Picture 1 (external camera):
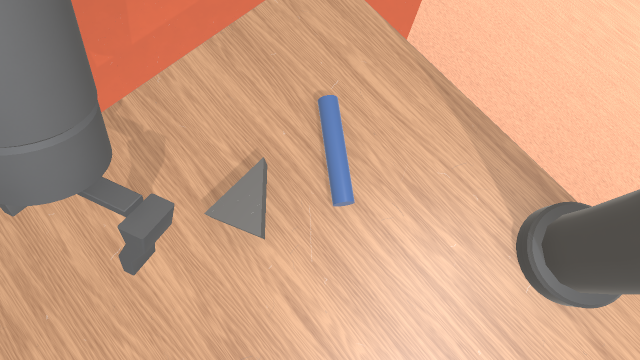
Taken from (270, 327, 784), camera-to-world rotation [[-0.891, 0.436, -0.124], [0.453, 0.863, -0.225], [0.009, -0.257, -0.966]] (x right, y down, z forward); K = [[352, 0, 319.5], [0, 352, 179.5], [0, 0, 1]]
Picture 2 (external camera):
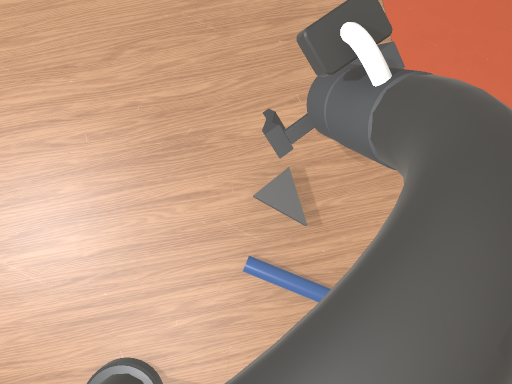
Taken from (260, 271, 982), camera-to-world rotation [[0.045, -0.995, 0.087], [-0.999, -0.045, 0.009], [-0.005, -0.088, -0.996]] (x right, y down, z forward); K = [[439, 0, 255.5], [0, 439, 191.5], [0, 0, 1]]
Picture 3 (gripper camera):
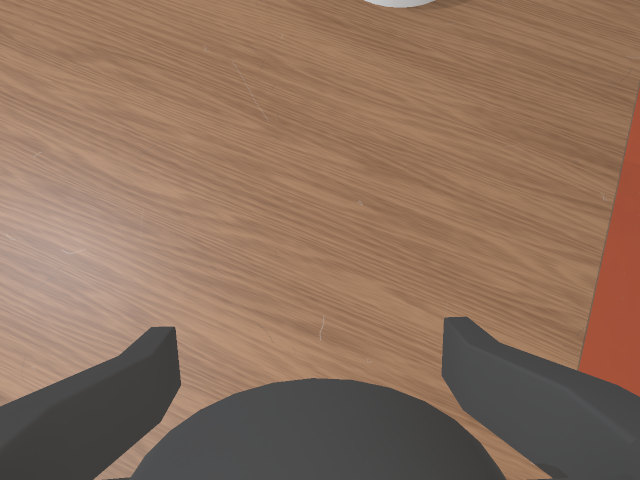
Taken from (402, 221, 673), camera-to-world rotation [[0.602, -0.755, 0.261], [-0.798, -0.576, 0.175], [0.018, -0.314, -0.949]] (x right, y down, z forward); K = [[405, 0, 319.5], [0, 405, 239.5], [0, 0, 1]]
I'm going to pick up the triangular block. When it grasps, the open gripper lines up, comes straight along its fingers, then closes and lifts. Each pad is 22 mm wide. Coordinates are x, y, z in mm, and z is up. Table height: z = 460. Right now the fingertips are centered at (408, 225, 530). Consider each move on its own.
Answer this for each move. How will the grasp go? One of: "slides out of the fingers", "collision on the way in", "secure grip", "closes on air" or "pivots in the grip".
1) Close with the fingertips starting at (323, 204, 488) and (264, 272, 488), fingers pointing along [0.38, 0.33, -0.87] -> slides out of the fingers
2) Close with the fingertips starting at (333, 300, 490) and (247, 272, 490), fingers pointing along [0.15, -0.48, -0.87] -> closes on air
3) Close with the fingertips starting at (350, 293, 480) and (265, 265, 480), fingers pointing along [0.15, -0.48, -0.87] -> slides out of the fingers
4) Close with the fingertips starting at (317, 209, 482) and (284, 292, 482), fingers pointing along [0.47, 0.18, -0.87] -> slides out of the fingers
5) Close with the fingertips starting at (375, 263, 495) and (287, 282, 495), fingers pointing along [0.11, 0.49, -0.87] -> closes on air
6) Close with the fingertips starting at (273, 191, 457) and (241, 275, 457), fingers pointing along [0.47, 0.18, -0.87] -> collision on the way in
